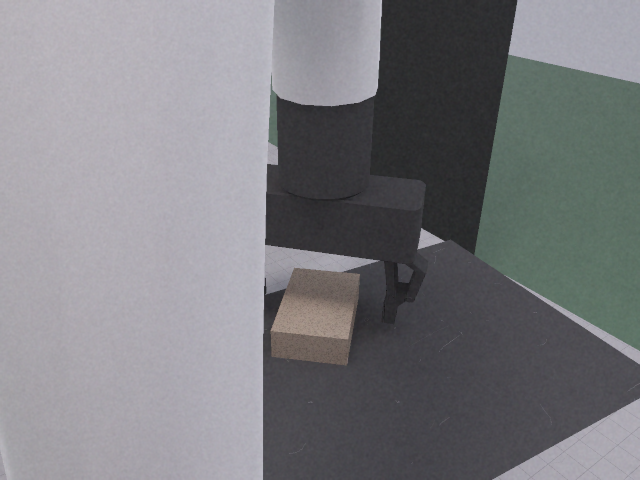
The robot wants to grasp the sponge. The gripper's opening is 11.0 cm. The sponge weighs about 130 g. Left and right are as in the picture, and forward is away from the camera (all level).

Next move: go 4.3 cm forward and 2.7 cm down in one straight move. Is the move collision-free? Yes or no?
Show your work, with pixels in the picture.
Path of the gripper's tip: (321, 307) to (321, 303)
Height above the table: 1.3 cm to -1.4 cm
After 2.4 cm, a finger hits the table at (381, 309).
Answer: No
